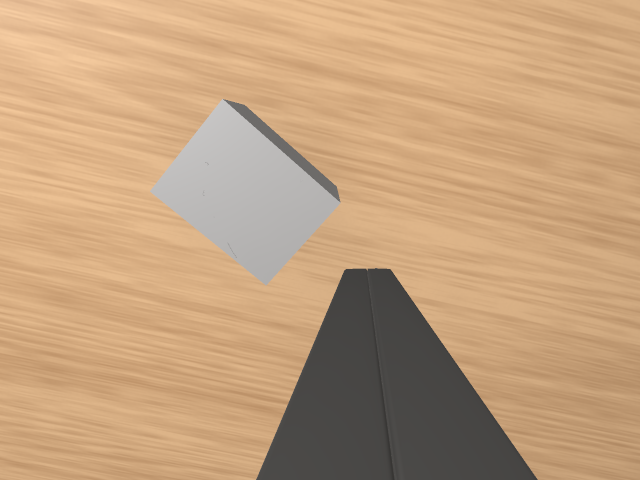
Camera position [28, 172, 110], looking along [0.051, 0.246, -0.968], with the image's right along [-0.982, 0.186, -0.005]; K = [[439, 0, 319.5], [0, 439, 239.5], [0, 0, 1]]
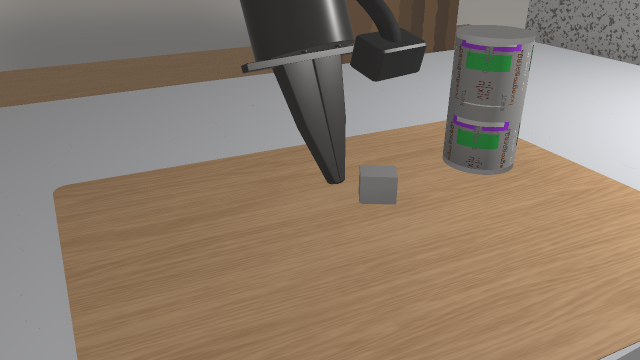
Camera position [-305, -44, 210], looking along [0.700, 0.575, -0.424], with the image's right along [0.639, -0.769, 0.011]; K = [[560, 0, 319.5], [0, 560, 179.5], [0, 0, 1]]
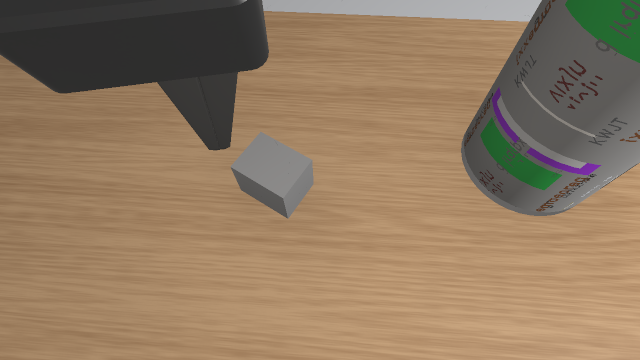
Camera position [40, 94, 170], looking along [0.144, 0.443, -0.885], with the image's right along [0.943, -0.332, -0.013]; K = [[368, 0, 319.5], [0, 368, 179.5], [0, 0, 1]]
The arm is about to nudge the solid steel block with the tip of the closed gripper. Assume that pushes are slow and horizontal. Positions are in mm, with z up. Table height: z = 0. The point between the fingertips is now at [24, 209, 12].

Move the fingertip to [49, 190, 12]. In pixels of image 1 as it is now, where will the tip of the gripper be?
[247, 224]

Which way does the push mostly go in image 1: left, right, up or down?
left

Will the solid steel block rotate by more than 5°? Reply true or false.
true

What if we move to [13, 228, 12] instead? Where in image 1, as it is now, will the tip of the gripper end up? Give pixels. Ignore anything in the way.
[423, 345]

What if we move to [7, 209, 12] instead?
[440, 268]

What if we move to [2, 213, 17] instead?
[469, 291]
